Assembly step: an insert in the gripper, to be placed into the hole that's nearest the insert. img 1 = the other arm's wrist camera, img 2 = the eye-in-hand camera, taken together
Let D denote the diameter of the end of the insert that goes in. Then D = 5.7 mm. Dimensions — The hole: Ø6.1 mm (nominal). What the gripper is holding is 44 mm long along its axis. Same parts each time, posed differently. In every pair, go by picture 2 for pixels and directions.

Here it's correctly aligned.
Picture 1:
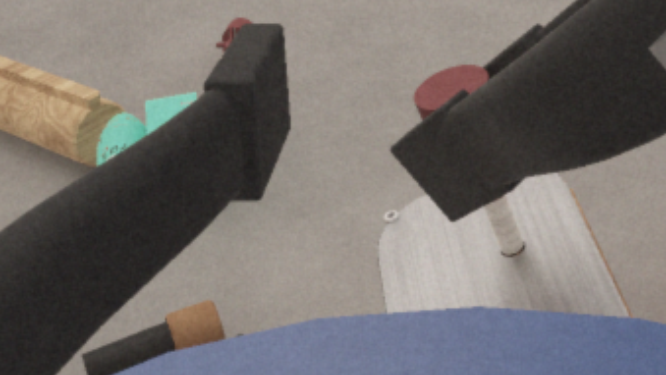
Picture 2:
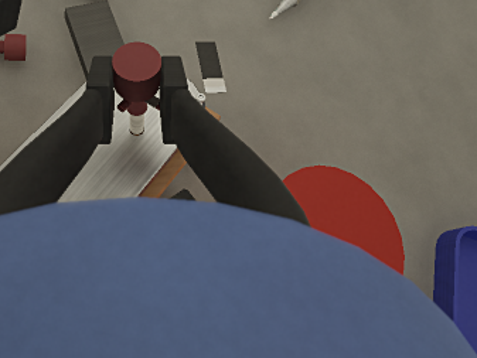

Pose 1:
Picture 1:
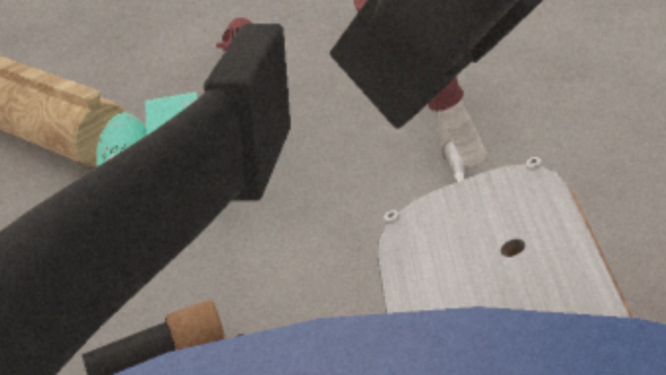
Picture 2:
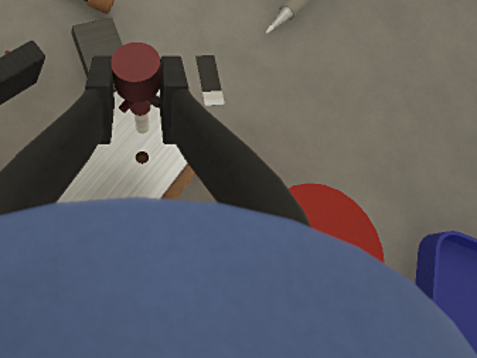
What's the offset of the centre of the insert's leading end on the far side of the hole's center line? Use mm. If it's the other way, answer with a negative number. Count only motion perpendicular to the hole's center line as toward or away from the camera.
1.2
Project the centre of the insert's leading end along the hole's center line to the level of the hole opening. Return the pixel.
[142, 154]
